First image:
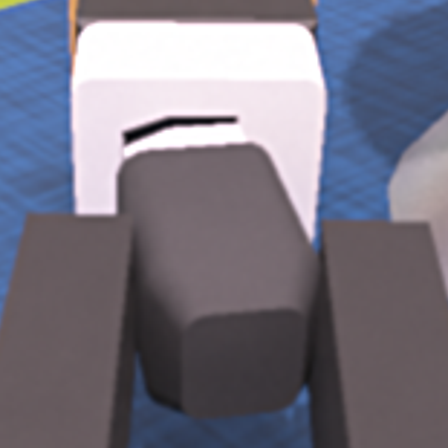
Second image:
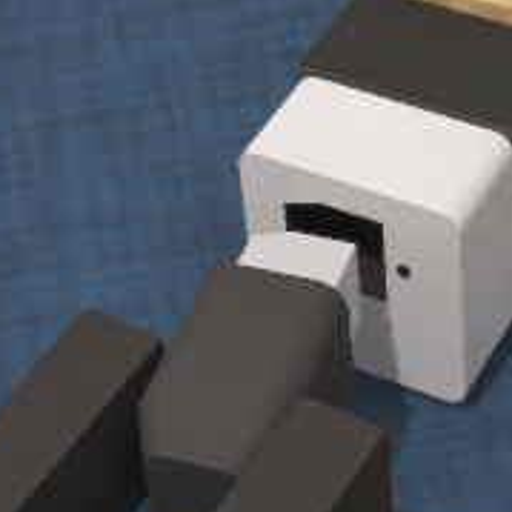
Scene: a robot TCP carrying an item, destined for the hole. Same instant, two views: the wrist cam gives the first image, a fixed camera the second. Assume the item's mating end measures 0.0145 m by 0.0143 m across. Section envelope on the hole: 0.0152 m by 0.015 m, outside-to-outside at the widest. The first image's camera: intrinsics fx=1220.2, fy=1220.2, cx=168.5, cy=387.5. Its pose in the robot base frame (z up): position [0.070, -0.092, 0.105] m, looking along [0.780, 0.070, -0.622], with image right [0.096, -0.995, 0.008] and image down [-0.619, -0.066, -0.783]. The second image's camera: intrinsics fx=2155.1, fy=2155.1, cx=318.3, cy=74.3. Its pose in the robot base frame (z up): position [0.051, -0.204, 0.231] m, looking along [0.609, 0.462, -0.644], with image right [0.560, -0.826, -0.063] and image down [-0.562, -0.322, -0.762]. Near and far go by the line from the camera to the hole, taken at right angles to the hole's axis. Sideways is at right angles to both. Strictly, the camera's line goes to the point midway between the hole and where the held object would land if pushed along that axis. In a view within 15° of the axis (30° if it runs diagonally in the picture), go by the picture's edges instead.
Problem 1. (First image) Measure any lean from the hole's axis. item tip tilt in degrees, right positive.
-9

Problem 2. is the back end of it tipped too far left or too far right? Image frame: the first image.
right

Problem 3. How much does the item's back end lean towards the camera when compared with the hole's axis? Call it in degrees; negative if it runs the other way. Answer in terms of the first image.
-1

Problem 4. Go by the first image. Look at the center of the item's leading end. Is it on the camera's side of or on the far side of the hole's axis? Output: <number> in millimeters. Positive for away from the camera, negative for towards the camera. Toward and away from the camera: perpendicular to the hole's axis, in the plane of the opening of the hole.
-2

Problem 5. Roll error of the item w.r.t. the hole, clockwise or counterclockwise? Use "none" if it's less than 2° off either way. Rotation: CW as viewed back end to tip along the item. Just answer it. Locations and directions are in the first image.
none
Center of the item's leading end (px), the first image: (180, 178)
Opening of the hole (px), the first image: (179, 167)
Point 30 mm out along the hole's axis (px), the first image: (181, 292)
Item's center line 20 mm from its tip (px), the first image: (209, 264)
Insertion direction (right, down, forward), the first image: [0.00, -0.62, 0.78]
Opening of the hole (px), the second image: (335, 246)
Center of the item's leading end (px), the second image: (307, 270)
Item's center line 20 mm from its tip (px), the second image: (254, 382)
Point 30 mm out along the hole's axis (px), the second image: (223, 400)
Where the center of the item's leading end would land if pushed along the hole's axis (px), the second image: (334, 234)
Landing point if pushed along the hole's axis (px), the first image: (179, 150)

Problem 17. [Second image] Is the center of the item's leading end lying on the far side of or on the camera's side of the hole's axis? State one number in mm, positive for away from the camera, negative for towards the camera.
-2
